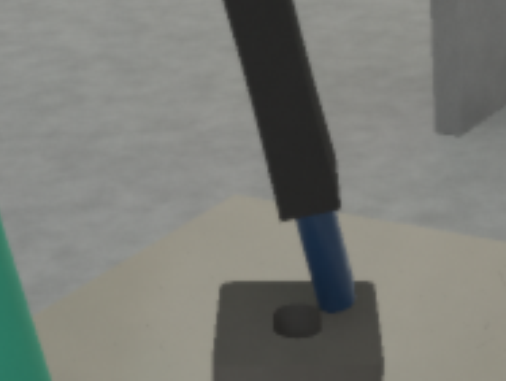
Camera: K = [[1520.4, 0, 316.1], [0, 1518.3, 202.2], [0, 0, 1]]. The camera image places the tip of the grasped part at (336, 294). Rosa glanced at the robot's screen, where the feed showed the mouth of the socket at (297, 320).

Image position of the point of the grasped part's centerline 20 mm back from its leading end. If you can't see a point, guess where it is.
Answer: (292, 126)
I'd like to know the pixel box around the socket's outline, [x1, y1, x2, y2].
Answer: [273, 304, 322, 338]
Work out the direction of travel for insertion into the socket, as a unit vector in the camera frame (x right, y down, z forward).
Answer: [0.00, 0.93, 0.36]
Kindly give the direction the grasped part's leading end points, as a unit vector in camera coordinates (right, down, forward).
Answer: [0.22, 0.84, 0.50]
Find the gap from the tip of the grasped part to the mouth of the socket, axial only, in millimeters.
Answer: 1.4
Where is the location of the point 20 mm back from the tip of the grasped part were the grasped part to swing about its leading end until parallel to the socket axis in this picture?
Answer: (337, 109)
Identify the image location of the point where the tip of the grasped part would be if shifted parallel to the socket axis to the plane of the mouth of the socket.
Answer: (336, 306)
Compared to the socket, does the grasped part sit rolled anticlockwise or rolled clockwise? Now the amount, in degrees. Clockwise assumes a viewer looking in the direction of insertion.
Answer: 0°
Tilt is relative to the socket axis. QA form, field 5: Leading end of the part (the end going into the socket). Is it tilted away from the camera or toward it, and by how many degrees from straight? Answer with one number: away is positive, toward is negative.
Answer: 9°
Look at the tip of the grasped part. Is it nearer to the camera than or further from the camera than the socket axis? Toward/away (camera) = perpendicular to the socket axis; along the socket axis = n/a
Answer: Further
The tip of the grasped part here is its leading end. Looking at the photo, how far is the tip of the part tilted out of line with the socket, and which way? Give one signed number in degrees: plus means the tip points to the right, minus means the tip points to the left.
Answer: 13°
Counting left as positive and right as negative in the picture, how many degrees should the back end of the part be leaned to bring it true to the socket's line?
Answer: -13°
